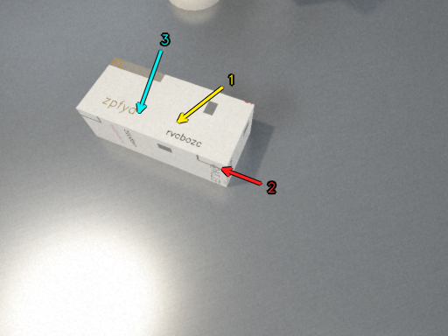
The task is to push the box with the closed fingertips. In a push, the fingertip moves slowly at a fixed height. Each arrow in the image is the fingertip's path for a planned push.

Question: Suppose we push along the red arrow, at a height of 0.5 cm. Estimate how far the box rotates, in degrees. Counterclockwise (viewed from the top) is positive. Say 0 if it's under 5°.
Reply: 0
